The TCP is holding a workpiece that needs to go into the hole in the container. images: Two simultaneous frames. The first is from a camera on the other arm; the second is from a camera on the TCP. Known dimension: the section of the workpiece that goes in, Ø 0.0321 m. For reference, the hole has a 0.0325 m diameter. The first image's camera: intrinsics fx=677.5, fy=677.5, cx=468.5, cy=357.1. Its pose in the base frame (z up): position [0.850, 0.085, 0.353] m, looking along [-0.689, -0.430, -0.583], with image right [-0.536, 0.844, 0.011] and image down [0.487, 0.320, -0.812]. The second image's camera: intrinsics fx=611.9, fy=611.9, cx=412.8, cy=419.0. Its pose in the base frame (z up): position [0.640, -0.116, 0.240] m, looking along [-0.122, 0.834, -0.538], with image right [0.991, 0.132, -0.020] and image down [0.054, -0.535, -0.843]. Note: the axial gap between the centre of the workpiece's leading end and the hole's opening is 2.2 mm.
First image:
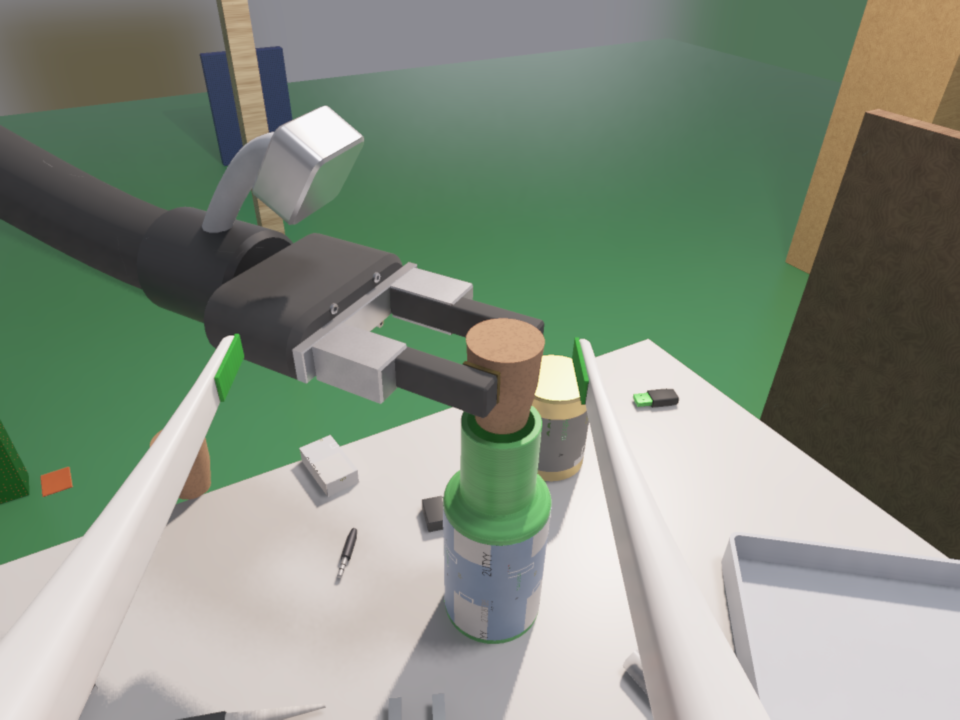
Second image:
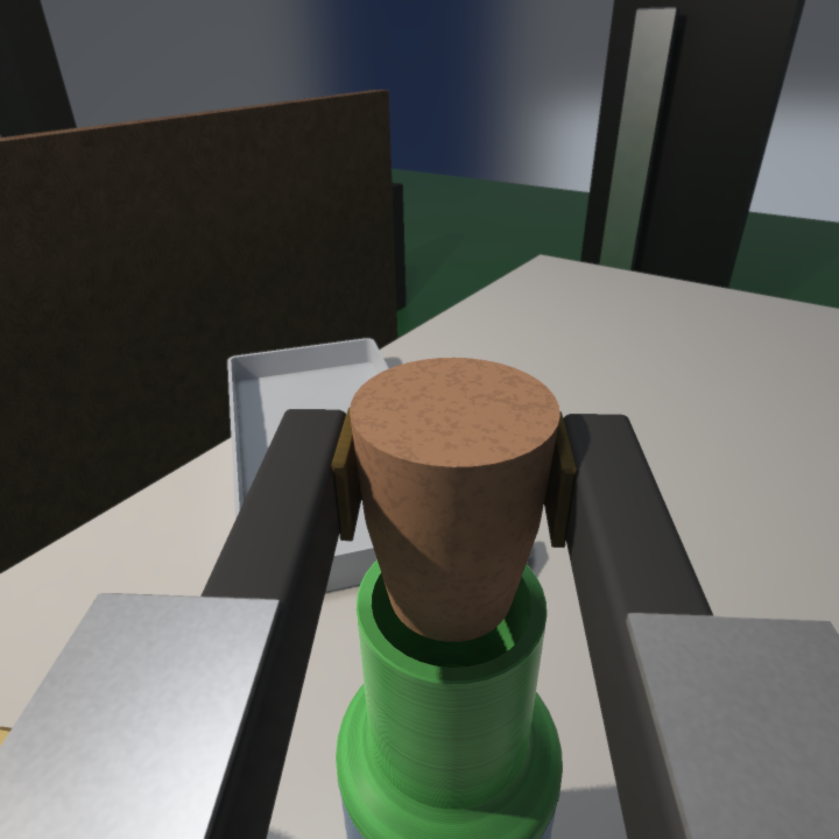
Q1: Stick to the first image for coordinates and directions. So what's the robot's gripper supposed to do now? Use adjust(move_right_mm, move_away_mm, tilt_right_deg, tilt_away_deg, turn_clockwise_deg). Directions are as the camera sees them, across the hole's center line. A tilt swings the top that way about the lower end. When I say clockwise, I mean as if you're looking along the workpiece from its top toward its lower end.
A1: adjust(0.0, -0.1, 0, 0, 0)
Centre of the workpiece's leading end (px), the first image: [501, 416]
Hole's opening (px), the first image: [501, 420]
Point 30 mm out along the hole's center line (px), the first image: [503, 369]
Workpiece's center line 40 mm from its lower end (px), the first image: [504, 346]
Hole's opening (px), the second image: [450, 597]
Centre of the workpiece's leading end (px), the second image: [450, 590]
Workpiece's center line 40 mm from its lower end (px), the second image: [453, 424]
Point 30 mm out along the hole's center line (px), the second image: [453, 481]
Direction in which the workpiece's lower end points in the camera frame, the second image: [0.02, 0.84, 0.54]
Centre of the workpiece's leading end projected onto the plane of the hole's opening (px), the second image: [450, 597]
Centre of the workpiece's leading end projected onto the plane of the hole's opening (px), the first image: [501, 419]

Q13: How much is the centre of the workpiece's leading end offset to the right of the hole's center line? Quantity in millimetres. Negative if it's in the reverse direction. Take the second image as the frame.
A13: -0.1

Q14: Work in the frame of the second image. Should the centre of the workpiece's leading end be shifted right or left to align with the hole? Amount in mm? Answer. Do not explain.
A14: Right, 0.1 mm
